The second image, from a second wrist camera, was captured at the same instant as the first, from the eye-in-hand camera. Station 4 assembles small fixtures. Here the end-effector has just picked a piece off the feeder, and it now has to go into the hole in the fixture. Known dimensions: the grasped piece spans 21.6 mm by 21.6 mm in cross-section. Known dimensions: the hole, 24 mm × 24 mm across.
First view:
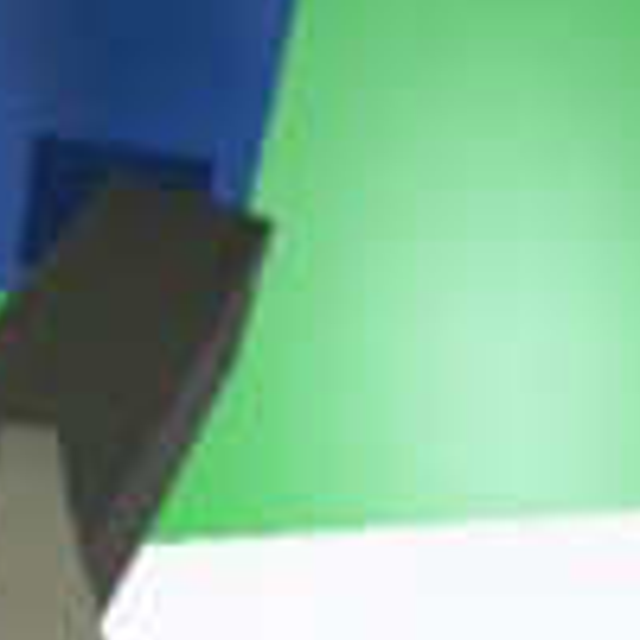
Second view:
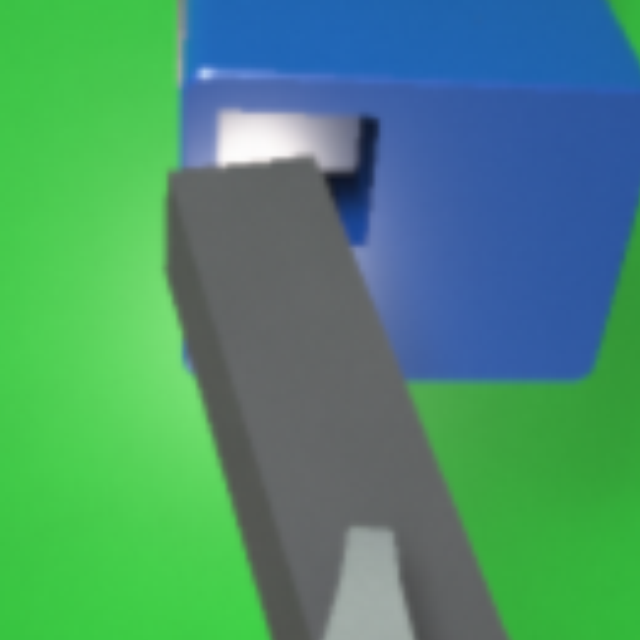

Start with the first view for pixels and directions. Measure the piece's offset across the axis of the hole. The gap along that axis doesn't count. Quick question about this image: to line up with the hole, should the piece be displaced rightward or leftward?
It should be displaced leftward.
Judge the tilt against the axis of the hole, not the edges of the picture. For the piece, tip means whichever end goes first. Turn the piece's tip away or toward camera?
toward
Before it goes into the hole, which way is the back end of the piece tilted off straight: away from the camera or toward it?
The back end is tilted 14° toward the camera.
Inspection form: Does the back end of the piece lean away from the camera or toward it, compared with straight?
The back end leans 14° toward the camera.
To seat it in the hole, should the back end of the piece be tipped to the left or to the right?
right
